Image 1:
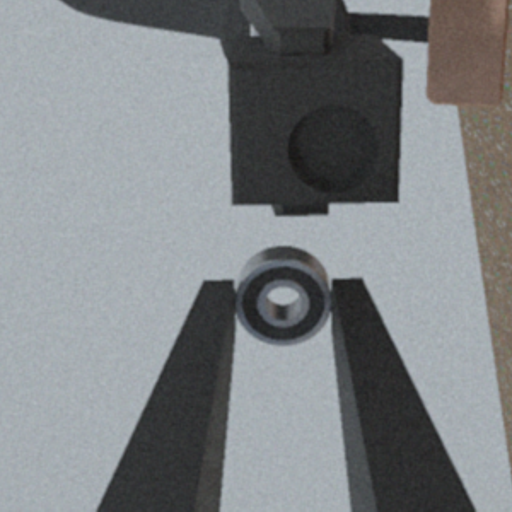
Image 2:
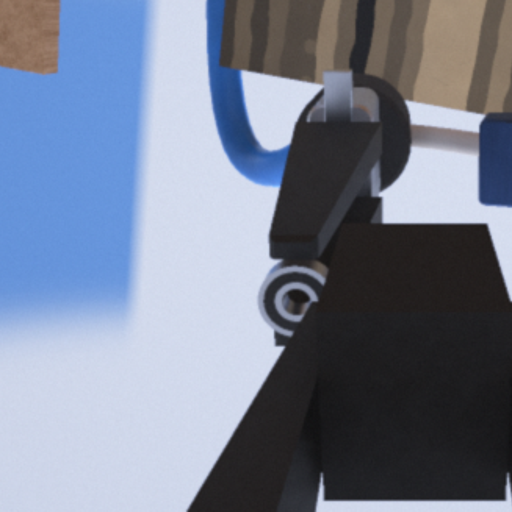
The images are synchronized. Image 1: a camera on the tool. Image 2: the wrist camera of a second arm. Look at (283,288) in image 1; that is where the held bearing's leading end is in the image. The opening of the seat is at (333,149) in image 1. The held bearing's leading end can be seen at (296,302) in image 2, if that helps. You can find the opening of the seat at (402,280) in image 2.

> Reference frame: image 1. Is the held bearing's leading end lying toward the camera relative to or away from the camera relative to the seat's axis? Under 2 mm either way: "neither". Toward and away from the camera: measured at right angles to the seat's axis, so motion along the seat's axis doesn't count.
Away
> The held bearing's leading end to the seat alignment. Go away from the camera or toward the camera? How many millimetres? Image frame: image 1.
27.6 mm toward
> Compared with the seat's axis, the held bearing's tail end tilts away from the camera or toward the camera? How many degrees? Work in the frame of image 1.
0 deg
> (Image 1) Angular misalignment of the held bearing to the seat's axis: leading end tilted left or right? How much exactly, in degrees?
1 deg right
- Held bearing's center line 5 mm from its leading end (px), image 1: (283,300)
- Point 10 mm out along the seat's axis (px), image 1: (337,163)
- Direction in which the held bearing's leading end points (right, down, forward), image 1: [-0.02, -0.24, 0.97]
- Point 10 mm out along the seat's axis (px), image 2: (402,263)
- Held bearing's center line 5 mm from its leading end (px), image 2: (299,293)
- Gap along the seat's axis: 11.3 mm
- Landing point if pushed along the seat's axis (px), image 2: (288,324)
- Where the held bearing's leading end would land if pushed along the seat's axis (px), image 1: (282,265)
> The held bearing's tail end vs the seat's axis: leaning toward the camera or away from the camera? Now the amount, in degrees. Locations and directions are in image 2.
1 deg away
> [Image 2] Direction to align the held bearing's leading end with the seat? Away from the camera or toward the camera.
Toward
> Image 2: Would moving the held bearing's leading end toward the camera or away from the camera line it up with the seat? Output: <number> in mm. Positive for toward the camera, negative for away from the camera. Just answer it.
18.6
